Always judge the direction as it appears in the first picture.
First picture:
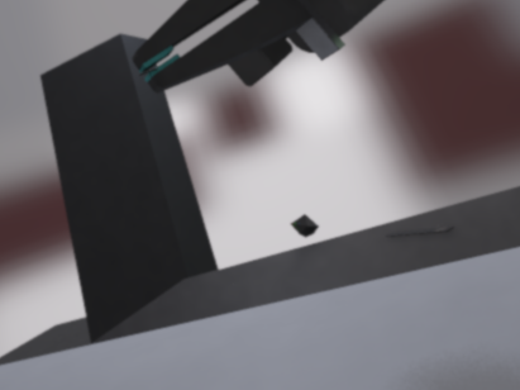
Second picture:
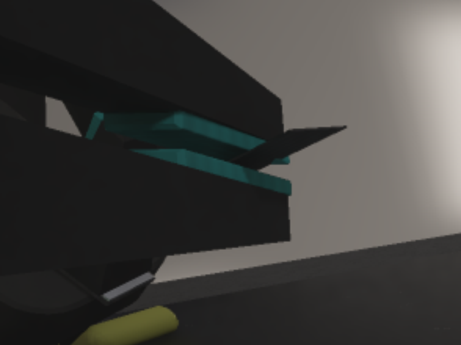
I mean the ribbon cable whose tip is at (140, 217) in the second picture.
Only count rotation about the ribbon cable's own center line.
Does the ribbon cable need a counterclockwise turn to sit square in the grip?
yes
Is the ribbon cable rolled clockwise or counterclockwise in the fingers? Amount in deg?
clockwise, 19.0°
